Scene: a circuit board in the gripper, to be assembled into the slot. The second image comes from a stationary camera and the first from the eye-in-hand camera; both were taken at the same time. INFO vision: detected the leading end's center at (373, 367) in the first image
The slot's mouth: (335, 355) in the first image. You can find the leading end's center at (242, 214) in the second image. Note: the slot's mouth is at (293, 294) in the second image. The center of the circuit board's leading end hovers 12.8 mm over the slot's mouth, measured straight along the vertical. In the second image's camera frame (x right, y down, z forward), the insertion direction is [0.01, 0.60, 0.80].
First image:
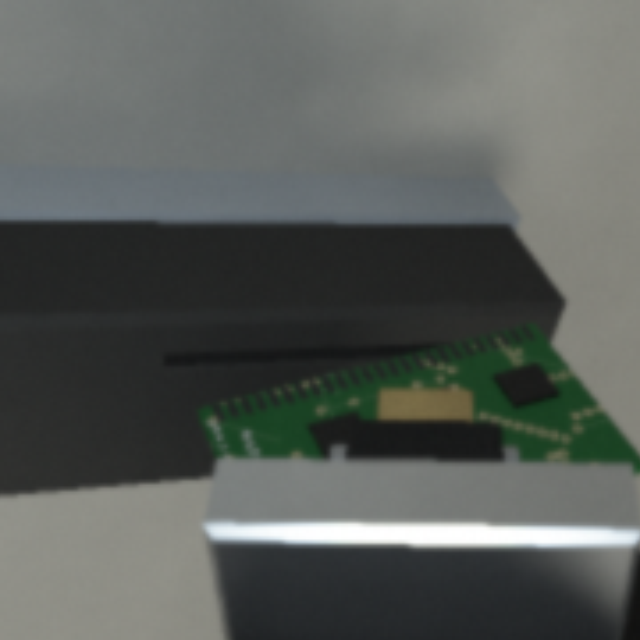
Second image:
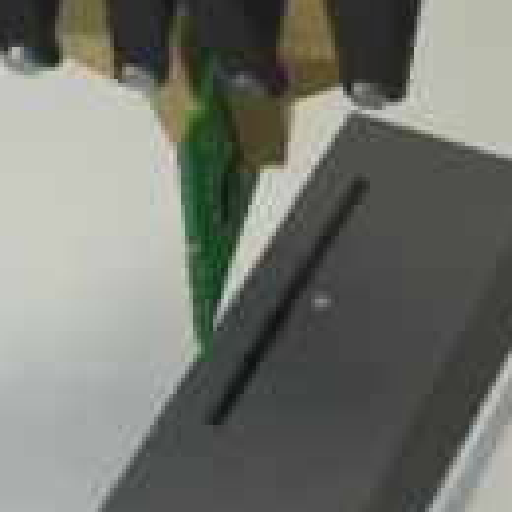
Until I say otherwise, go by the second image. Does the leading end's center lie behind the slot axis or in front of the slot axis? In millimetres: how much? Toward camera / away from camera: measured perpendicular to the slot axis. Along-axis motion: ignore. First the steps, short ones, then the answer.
The second image: leading end at (242, 214), slot at (293, 294)
The first image: leading end at (373, 367), slot at (335, 355)
Let g be the gap along the axis, d the offset away from the second image's camera, and s the offset to the right in the second image
s ≈ -7.0 mm
In the second image it looks 11.4 mm out along the axis: 0.68 g + 0.73 d + 0.01 s = 11.4
In the first image it looks 4.3 mm across the axis (right is positive): 1.0 d - 0.08 s = 4.3
Solving: g = 12.9 mm, d = 3.7 mm
So: 3.7 mm behind
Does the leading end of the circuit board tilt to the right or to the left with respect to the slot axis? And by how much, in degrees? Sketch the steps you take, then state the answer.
Leading end at (242, 214)
10 mm back along its center line: (238, 160)
If it were straight, that would be at (240, 163)
The difference has a component of 2.0 px to the left
At about 7.21 px/mm, that's 2.0 / 7.21 = 0.3 mm
Its rear end leans asin(0.3 / 10) = 2° that way, so its leading end points to the right
So: 2° right
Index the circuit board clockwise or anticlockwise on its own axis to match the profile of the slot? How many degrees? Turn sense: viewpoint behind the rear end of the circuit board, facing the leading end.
13° clockwise
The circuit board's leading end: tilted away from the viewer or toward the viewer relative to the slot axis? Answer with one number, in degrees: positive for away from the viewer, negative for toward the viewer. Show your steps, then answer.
If it were straight, the circuit board would be seen about 45° from end-on
It's seen about 48° from end-on
Its rear end leans 48 - 45 = 3° away from the viewer, so its leading end points toward the viewer
So: -3
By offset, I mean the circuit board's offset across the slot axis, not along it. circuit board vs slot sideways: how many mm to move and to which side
7.0 mm, right
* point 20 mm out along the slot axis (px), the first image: (376, 440)
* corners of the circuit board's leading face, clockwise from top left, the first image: (201, 407), (529, 322), (528, 331), (203, 415)
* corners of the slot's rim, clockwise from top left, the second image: (357, 174), (371, 179), (222, 426), (207, 420)
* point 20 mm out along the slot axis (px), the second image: (292, 195)
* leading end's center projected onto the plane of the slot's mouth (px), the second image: (244, 277)
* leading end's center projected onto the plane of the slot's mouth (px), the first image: (346, 315)
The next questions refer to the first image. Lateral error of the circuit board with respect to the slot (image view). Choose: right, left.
Right
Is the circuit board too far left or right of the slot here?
right
